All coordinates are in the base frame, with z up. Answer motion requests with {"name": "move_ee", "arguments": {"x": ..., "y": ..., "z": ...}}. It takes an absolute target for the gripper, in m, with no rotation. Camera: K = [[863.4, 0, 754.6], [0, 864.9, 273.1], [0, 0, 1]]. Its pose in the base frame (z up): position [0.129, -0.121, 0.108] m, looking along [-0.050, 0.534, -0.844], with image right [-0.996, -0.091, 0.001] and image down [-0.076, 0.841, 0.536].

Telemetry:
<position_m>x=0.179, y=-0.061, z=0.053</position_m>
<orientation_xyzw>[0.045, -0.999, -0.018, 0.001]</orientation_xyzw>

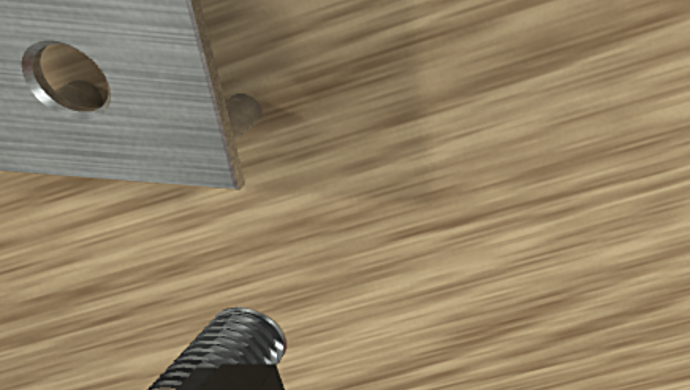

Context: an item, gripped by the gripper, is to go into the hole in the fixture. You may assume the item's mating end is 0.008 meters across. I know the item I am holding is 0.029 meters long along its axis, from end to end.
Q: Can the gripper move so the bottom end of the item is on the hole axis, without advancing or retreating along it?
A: {"name": "move_ee", "arguments": {"x": 0.217, "y": -0.074, "z": 0.053}}
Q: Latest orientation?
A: [0.045, -0.999, -0.018, 0.001]
